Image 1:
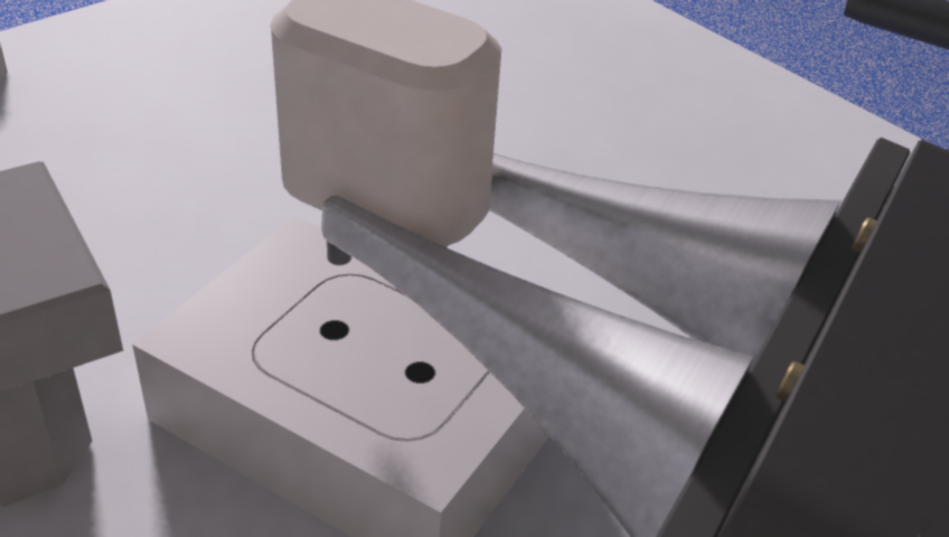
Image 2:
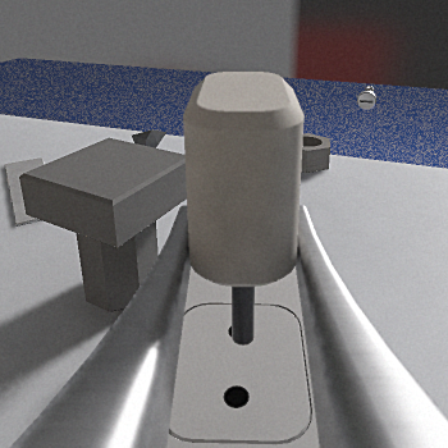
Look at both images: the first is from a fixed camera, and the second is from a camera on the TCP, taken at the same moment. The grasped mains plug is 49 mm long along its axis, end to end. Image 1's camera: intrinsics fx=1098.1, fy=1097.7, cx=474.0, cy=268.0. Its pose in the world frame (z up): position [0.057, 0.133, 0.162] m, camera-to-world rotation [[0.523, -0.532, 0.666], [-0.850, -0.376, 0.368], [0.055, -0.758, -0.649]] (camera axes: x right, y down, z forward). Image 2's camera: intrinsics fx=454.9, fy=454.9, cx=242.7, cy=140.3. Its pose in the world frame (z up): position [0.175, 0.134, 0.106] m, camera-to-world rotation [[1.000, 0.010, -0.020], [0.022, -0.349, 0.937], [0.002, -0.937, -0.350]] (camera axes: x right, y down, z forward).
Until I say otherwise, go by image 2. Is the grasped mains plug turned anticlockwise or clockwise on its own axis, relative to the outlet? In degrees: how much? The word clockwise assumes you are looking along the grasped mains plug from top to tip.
1° anticlockwise
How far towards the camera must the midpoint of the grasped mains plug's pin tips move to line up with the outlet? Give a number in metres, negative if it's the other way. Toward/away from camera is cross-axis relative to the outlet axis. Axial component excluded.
-0.0010
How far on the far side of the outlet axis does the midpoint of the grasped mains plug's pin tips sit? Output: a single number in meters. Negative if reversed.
-0.0010
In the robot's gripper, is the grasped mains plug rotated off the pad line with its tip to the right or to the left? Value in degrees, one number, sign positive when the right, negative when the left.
0
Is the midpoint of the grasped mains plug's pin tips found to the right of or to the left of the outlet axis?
right
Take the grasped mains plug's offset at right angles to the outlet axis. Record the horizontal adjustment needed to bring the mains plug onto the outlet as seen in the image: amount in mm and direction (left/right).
1.2 mm left
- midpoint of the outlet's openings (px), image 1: x=376, y=350
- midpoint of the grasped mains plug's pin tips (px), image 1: x=384, y=279
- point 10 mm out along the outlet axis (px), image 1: x=376, y=310
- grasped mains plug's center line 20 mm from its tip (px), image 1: x=385, y=185
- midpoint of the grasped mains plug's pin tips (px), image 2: x=242, y=306
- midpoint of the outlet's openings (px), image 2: x=237, y=361
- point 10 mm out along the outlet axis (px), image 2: x=237, y=327
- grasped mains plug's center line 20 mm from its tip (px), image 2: x=243, y=226
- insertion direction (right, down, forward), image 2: [0.00, 0.94, 0.35]
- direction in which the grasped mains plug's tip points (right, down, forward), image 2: [0.00, 0.94, 0.35]
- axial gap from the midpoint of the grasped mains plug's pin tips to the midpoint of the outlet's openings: 0.0168 m
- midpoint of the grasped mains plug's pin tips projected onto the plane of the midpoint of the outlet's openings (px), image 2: x=242, y=364
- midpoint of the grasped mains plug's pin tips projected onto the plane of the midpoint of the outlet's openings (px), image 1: x=384, y=349
